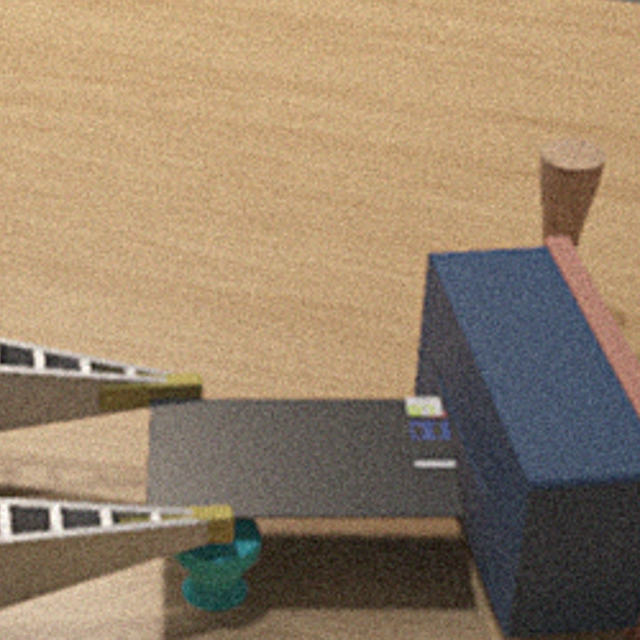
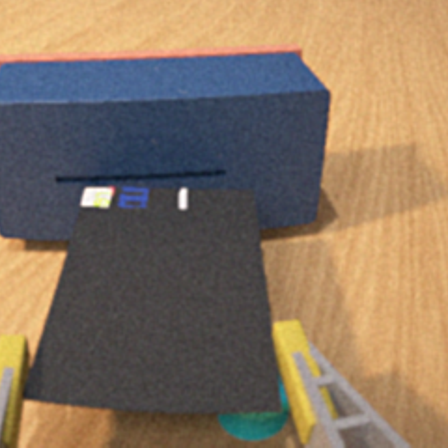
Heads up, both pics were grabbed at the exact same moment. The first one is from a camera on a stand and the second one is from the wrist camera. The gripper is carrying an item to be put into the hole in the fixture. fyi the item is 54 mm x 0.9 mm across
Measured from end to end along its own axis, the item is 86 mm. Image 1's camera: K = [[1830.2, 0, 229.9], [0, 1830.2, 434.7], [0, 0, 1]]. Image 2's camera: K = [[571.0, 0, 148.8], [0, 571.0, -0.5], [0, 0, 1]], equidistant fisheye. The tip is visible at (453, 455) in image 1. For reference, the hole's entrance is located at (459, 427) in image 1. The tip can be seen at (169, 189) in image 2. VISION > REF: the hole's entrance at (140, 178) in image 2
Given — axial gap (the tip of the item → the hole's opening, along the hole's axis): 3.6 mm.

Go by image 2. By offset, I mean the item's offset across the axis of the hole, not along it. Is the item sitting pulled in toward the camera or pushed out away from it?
Pushed out away from the camera, 3.5 mm.
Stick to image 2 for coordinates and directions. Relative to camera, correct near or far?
Near
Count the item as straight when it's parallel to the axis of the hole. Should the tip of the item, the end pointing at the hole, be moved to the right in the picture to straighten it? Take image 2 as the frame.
No
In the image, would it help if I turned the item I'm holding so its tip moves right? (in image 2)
No
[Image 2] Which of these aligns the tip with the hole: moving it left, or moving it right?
left
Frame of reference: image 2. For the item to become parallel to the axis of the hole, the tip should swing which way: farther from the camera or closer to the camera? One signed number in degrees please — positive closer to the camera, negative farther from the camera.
0
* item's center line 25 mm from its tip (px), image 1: (364, 455)
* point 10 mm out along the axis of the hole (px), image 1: (424, 429)
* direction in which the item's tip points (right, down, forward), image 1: [1.00, 0.00, 0.01]
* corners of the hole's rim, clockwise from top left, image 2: (55, 176), (225, 169), (225, 177), (55, 183)
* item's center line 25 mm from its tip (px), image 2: (165, 237)
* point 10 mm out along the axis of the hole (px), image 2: (142, 194)
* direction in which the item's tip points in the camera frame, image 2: [0.08, -0.26, 0.96]
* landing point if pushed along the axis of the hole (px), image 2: (168, 183)
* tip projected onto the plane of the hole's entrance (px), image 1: (465, 454)
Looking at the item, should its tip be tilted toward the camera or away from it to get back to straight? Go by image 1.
away
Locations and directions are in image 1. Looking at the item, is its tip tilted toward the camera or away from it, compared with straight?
toward
